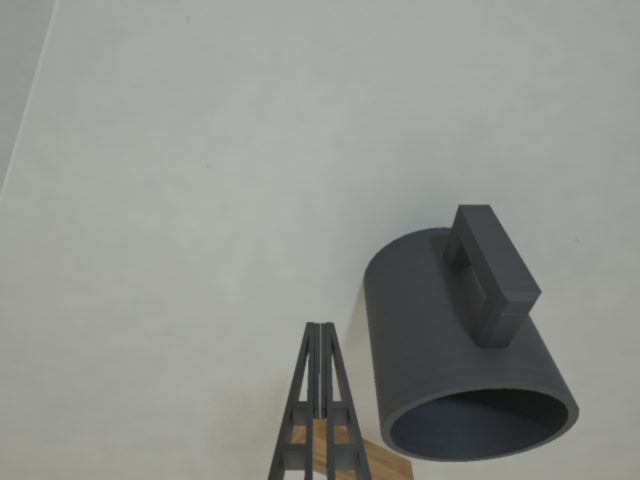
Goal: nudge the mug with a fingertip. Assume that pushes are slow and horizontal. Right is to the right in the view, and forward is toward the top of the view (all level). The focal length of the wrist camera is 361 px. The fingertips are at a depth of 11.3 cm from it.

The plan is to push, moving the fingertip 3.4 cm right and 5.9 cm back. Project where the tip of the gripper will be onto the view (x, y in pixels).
[402, 412]

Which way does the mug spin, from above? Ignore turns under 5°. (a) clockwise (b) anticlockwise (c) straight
b

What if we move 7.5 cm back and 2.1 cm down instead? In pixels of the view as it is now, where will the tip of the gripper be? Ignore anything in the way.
[320, 382]

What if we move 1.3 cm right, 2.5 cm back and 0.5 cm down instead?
[355, 356]

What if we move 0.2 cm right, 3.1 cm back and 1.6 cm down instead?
[326, 341]
